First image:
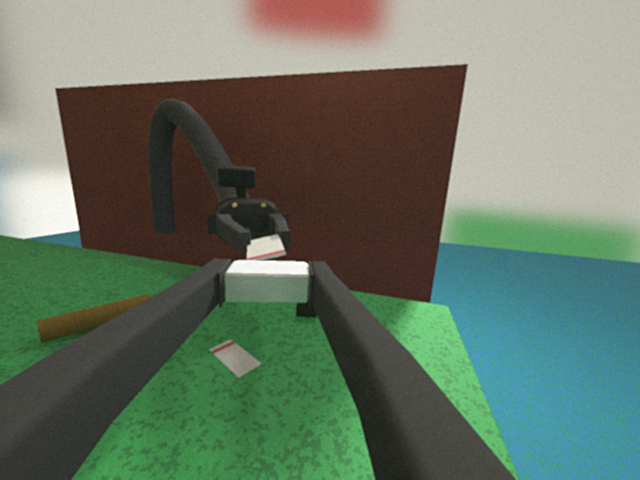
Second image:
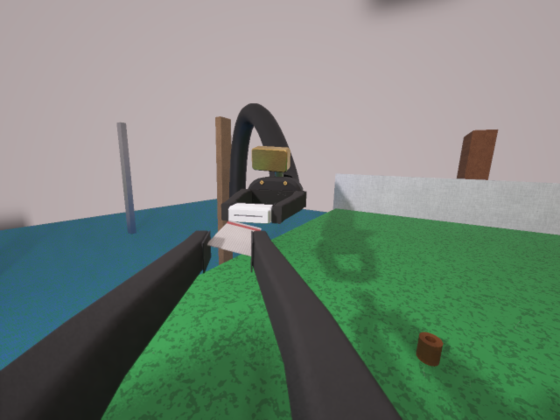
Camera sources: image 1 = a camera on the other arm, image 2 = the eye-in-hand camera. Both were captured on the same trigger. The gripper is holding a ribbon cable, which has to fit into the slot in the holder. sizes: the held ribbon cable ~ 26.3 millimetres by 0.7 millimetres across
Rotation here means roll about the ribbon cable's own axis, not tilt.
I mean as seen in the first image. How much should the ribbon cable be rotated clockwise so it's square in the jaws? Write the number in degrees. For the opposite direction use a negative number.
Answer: 13
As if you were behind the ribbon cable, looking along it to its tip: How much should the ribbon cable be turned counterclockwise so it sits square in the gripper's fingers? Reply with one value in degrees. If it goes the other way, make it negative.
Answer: 13
